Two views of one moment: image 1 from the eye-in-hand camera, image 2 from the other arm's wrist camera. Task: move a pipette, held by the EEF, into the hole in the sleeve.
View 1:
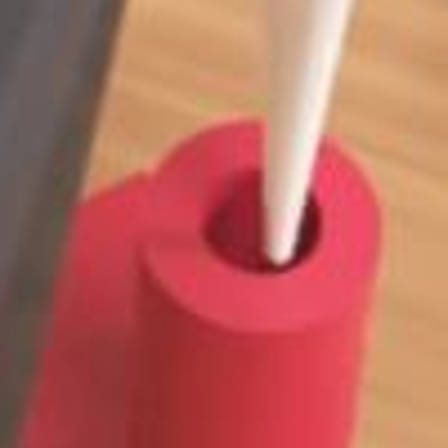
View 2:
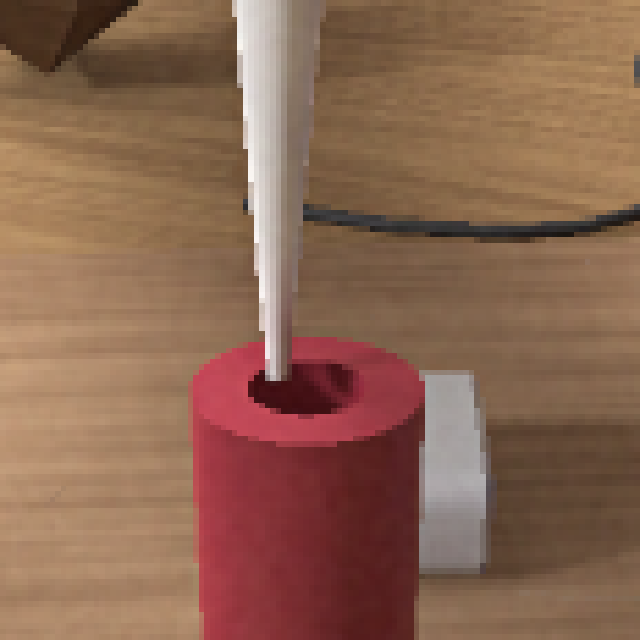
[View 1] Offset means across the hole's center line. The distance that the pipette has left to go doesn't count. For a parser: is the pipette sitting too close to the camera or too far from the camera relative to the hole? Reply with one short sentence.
It is too close to the camera.

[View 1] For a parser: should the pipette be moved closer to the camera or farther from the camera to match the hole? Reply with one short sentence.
It should be moved farther from the camera.
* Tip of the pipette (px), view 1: (277, 250)
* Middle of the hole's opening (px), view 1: (261, 219)
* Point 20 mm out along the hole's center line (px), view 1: (276, 67)
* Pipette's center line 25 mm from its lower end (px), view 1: (298, 56)
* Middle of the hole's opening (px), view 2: (307, 386)
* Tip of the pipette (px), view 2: (278, 374)
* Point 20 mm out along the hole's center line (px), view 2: (308, 184)
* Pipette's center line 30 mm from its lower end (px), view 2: (278, 65)
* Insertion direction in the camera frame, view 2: [-0.05, 0.86, 0.51]
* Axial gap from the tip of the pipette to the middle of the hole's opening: 0 mm
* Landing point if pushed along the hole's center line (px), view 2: (278, 376)
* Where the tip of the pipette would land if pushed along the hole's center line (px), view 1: (277, 251)
